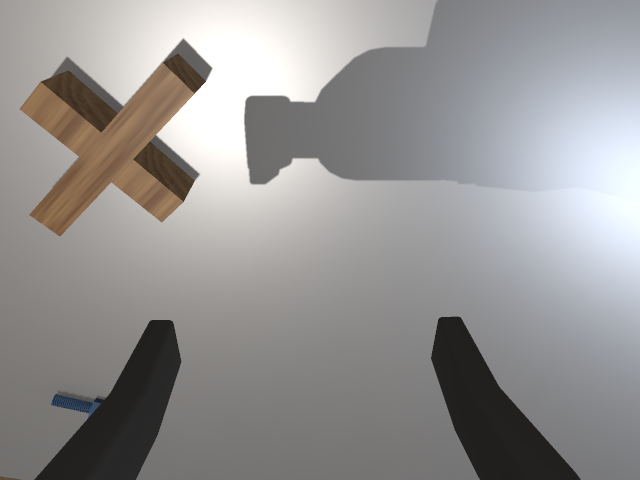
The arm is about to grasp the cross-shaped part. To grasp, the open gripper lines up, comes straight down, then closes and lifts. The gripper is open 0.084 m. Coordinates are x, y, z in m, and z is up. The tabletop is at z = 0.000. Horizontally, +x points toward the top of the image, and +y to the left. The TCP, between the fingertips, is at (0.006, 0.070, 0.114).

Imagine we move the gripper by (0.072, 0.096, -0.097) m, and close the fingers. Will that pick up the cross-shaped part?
No.

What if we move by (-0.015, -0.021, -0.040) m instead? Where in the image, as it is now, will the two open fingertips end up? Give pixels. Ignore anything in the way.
(256, 301) and (455, 299)
